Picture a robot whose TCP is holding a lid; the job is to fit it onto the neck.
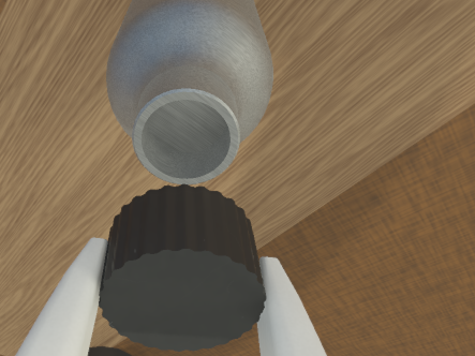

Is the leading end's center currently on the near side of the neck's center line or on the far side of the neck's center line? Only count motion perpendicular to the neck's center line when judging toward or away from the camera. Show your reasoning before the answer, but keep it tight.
Leading end at (180, 242), neck at (185, 142)
Gap along the axis ≈ 33.5 mm
Pushed straight on, it lands at (184, 176)
Its miss has a component of 33.7 px to the far side
Scale that way ≈ 2.49 px/mm
Offset = 33.7 / 2.49 = 13.5 mm
Answer: far side

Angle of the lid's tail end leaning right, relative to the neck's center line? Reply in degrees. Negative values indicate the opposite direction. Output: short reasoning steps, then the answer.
Leading end at (180, 242)
20 mm back along its center line: (181, 295)
If it were straight, that would be at (178, 296)
The difference has a component of 3.6 px right
At about 3.84 px/mm, that's 3.6 / 3.84 = 0.9 mm
Its tail end leans asin(0.9 / 20) = 3° that way, so its leading end points left
Answer: 3
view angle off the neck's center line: 31°
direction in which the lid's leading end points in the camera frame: [0.02, -0.70, 0.72]
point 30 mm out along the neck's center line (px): (182, 199)
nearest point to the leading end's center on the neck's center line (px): (182, 207)
